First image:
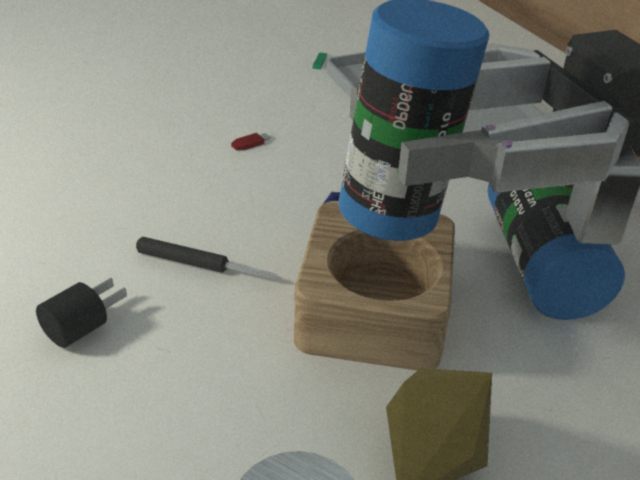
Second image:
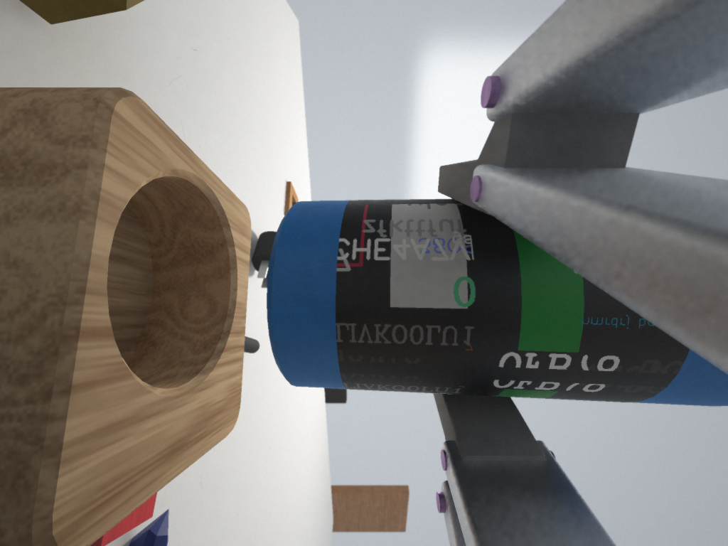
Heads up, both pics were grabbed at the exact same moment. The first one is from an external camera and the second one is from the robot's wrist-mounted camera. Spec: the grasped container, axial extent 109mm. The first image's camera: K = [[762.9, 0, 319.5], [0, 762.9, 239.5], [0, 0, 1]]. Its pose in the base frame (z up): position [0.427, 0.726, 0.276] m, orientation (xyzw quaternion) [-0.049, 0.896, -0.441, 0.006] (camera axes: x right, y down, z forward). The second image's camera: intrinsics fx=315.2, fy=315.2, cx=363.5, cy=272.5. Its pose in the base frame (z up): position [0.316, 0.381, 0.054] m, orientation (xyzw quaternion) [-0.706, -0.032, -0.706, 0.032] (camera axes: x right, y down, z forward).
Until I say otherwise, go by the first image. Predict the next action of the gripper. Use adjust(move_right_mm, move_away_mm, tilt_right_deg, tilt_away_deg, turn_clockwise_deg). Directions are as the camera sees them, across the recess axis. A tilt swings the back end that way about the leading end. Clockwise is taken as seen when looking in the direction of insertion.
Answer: adjust(1.3, -3.1, -6, -1, 0)
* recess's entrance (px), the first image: (384,261)
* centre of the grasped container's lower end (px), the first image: (387,212)
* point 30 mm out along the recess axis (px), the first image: (389,219)
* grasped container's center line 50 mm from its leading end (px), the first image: (406,132)
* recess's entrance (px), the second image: (194,281)
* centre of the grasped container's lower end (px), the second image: (300,292)
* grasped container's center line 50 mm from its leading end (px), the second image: (466,294)
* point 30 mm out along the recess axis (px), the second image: (292,281)
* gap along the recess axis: 32.2 mm
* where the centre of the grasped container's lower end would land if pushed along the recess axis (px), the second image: (196,292)
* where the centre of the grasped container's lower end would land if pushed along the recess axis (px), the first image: (382,258)
